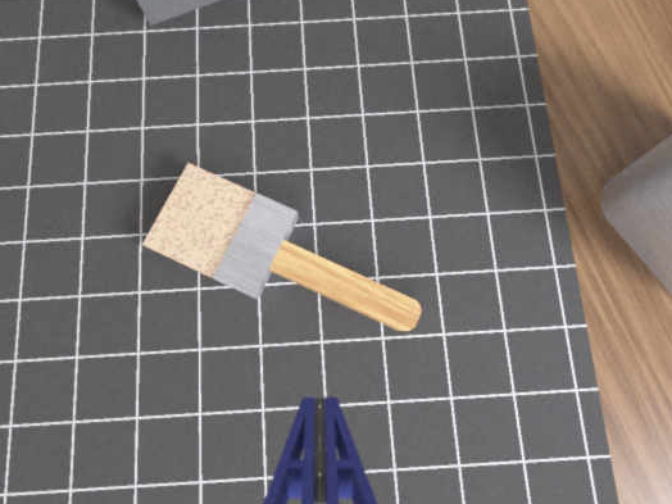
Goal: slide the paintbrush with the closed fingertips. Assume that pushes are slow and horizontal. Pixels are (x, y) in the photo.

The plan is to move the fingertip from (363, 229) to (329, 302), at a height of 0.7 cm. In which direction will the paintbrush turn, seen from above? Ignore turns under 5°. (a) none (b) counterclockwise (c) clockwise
c
